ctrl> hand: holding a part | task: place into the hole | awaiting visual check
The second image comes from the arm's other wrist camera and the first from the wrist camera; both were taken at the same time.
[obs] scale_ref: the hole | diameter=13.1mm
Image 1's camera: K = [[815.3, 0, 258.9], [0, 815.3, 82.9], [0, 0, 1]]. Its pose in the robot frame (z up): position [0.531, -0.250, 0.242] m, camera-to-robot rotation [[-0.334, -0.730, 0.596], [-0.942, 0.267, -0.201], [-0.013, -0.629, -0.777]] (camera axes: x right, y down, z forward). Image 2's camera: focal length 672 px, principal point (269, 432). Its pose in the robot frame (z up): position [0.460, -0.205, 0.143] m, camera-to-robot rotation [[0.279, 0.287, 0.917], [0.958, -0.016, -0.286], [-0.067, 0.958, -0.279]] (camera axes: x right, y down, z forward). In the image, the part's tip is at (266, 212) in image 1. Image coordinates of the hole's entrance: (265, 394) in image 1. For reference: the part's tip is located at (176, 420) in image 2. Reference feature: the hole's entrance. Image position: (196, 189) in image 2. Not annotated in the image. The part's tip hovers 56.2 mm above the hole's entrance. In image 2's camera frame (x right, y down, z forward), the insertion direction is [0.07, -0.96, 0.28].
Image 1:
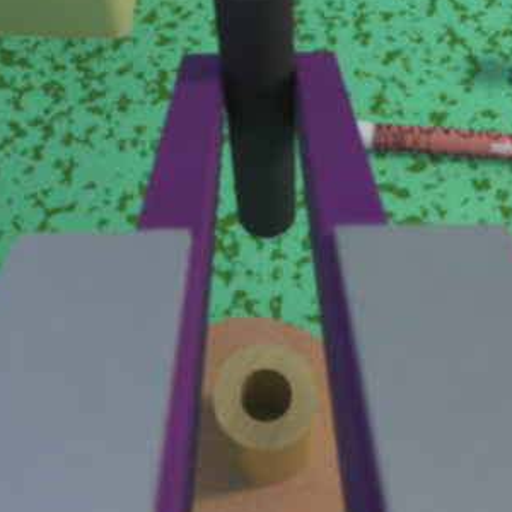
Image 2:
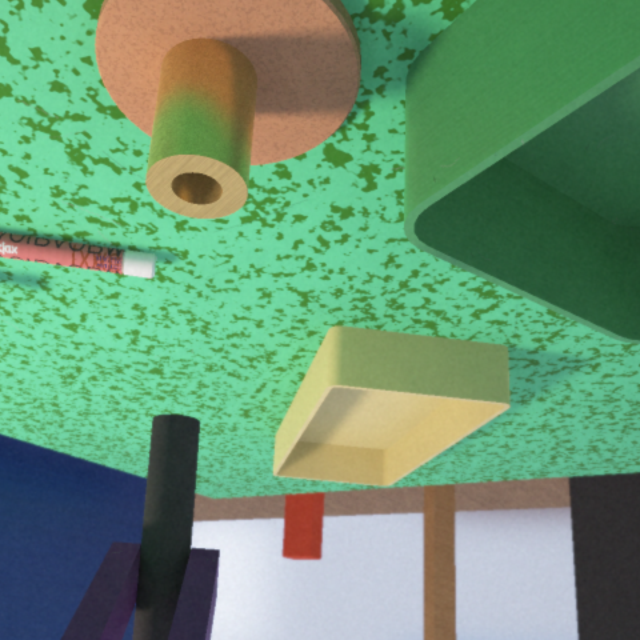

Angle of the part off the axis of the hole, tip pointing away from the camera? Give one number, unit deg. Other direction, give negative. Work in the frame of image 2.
-1.2

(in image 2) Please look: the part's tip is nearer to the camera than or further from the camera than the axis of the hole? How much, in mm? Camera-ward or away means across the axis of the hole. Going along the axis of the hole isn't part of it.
18.9 mm further

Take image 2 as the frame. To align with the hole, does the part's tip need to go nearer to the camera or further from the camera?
Nearer

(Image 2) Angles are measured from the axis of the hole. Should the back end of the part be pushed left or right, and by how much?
Left, 1.7°
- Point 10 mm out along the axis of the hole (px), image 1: (265, 380)
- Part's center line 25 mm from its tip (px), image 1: (262, 141)
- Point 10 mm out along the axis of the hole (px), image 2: (193, 223)
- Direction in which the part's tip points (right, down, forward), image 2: [0.04, -0.97, 0.26]
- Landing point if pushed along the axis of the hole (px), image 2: (197, 230)
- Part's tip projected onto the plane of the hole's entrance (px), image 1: (268, 321)
